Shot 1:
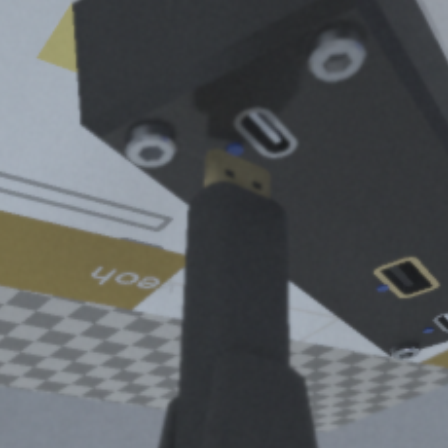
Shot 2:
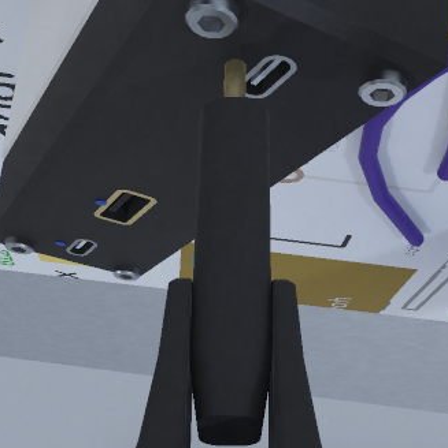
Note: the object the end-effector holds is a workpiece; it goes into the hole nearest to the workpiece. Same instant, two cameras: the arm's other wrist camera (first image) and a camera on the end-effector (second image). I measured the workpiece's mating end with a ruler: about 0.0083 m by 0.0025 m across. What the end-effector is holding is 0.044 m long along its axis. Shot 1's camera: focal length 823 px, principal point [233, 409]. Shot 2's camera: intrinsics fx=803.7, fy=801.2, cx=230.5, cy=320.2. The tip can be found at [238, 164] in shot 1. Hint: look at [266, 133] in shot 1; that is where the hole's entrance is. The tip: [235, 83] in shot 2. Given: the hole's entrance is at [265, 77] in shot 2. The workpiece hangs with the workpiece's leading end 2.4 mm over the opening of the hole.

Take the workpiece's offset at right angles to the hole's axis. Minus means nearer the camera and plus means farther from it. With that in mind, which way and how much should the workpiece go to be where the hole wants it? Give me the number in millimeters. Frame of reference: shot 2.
+1.8 mm

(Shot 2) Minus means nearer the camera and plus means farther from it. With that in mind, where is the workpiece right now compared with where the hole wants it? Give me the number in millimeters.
-1.8 mm

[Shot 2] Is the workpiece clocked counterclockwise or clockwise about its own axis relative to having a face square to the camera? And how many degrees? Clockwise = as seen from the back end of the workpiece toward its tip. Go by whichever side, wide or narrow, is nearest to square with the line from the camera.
0 degrees

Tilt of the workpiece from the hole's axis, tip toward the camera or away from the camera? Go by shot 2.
away

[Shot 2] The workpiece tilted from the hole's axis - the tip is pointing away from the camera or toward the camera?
away

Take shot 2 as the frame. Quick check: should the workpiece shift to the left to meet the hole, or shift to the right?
It should shift to the right.

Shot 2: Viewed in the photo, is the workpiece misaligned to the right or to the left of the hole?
Left

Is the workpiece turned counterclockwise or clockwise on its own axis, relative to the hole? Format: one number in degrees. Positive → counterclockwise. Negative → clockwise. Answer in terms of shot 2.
28

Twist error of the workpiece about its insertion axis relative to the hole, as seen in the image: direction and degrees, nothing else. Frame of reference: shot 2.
counterclockwise 28°

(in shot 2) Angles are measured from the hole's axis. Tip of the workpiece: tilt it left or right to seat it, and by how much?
Right by 4°

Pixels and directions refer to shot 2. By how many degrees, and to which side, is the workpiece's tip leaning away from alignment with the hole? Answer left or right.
4 degrees, left
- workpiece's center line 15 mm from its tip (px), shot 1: [236, 267]
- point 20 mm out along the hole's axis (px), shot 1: [289, 289]
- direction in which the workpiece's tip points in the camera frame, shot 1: [0.01, -0.88, 0.47]
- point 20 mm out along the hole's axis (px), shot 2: [251, 226]
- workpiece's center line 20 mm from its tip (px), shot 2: [232, 220]
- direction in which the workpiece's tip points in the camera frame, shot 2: [0.01, -0.88, 0.47]
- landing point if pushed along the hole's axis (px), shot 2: [237, 65]
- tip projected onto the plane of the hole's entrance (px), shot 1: [235, 147]
